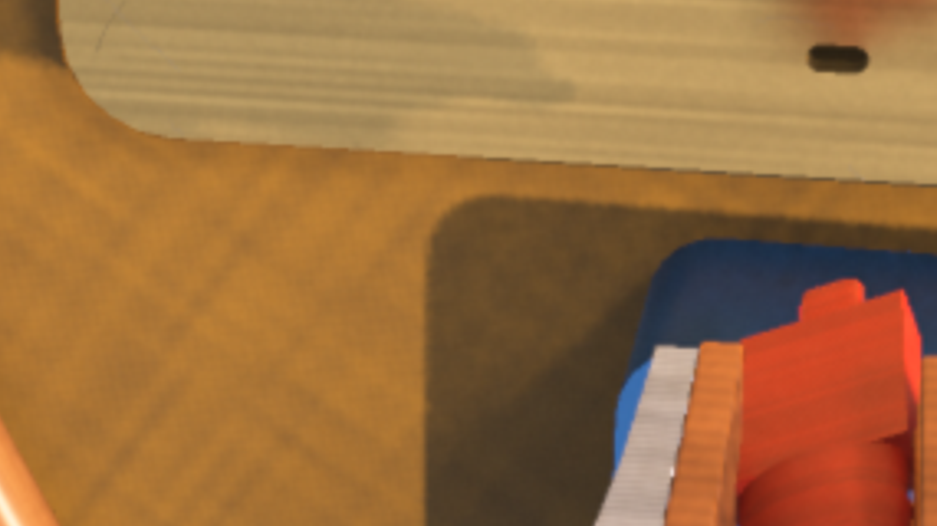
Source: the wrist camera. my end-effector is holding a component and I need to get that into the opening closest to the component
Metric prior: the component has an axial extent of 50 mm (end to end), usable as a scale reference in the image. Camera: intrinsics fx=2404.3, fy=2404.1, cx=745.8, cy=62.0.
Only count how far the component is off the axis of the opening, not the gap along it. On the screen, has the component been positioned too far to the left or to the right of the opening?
It has been positioned too far to the right.
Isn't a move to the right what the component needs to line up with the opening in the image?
No
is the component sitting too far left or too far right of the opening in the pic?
too far right
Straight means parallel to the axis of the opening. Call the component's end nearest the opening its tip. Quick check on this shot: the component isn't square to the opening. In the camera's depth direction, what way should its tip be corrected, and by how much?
Toward the camera, 2°
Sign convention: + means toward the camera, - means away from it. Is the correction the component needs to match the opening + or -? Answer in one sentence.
The correction is +.
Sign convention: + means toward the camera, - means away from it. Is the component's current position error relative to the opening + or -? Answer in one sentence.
The error is -.
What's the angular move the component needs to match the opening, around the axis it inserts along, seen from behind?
22 degrees clockwise
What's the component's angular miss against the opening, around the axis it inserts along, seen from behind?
22 degrees counterclockwise
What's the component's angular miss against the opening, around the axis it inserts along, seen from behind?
22 degrees counterclockwise
